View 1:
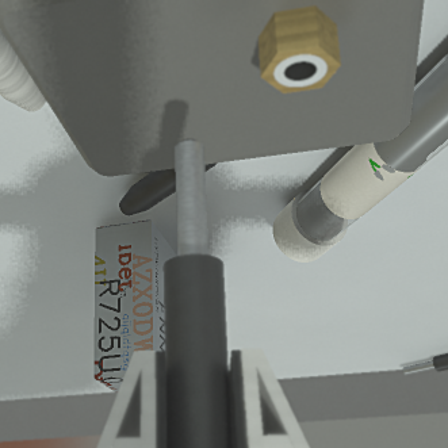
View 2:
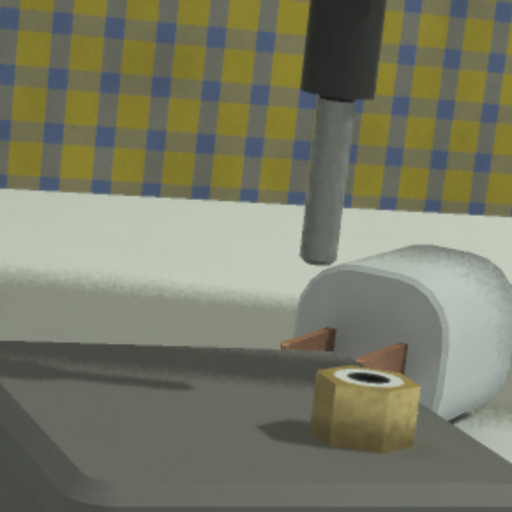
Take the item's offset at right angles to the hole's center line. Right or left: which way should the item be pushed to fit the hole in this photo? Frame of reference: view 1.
It should be pushed to the right.
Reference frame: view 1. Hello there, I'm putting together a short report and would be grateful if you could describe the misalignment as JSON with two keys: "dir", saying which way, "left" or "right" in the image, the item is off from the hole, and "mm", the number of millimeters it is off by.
{"dir": "left", "mm": 15.6}
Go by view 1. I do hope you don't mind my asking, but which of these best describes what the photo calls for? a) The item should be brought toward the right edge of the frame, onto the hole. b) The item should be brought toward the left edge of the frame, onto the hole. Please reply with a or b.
a
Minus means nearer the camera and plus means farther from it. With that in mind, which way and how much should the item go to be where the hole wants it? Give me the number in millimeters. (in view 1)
-2.1 mm
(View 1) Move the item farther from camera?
No
